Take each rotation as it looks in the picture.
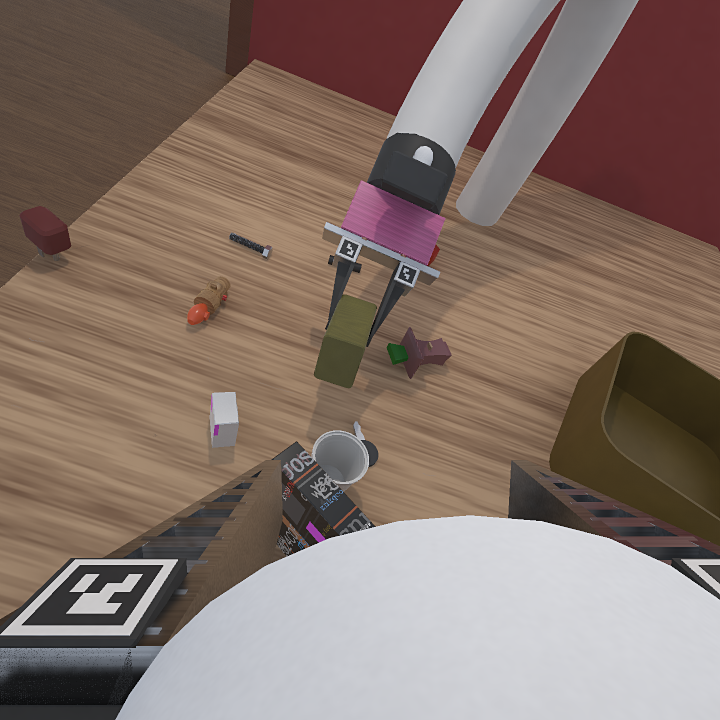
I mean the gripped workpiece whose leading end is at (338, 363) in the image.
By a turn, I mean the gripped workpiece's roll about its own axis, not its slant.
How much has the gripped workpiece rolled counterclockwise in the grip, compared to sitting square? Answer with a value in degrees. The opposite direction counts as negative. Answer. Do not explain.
+6
